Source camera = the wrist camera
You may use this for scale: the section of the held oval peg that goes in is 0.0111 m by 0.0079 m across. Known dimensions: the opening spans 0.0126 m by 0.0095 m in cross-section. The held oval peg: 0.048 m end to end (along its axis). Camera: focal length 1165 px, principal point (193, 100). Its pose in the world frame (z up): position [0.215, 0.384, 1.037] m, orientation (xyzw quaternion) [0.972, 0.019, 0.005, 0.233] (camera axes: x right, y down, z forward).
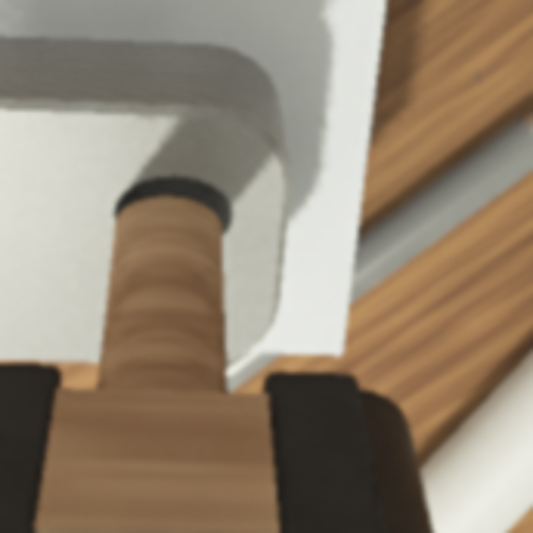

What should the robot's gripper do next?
It's lined up and straight, so slide it straight in.
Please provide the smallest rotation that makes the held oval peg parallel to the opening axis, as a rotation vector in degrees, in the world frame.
[0, 0, 0]
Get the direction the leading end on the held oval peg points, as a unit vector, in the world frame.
[0.00, 0.00, -1.00]
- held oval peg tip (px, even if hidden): (168, 226)
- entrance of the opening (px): (173, 214)
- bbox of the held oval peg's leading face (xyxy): [122, 199, 214, 252]
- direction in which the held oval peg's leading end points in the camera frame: [0.00, -0.45, 0.89]
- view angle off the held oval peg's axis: 33.1°
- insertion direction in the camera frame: [0.00, -0.45, 0.89]
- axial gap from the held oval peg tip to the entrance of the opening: 2.8 mm
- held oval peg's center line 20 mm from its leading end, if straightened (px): (163, 351)
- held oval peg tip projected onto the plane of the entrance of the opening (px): (168, 211)
